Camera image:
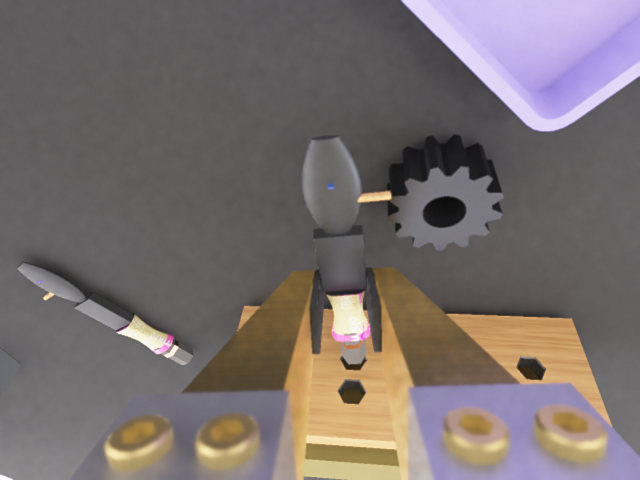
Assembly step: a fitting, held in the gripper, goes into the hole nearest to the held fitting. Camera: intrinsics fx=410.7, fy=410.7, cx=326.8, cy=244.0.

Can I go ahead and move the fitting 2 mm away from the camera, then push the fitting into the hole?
Not yet. Tilt the fitting's back end 3° right and 5° toward the camera, pivoting on its tip. Turn it 5° clockwise, as seen from its back end. Then make that move, and push it straight in.
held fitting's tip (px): (354, 354)
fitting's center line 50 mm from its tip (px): (338, 237)
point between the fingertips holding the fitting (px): (344, 287)
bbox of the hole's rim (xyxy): [341, 349, 365, 369]
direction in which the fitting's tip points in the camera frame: [0.12, 0.74, 0.66]
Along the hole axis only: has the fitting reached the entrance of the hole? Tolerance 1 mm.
no
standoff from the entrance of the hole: 6 mm
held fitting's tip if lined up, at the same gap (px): (353, 349)
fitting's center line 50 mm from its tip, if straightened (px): (351, 248)
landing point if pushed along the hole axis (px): (354, 364)
